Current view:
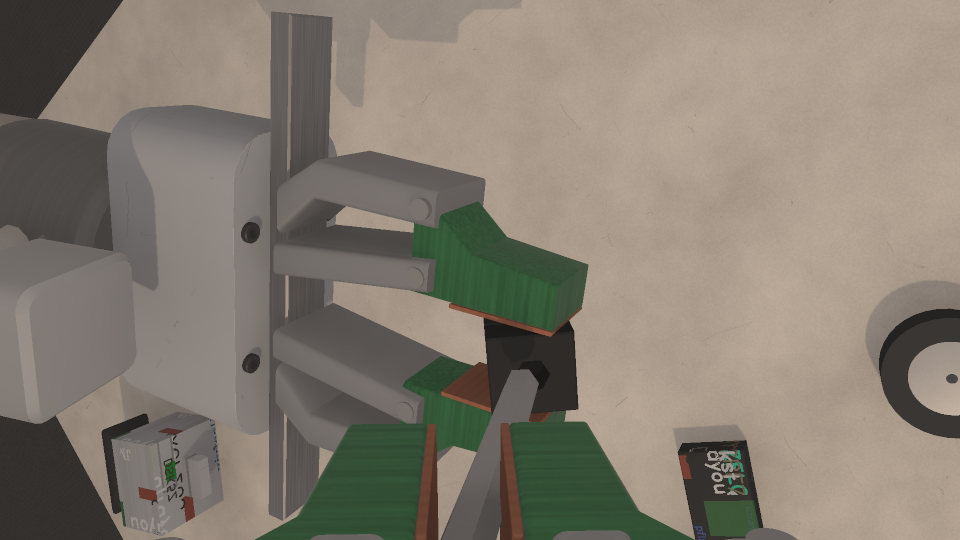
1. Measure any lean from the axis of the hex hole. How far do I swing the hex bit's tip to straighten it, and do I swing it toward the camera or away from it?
6°, toward the camera
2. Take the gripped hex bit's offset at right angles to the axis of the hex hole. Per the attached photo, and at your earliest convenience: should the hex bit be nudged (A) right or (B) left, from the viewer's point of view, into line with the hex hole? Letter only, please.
A
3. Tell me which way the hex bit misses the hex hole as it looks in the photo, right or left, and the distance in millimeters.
Left, 2 millimeters
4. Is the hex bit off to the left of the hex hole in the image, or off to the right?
It's off to the left.
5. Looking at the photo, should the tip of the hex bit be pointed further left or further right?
It should be pointed further left.
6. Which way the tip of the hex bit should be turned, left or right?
It should be turned to the left.
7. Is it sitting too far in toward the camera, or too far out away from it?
Too far in toward the camera
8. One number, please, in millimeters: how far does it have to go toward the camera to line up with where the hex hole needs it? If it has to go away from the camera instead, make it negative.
-2 mm
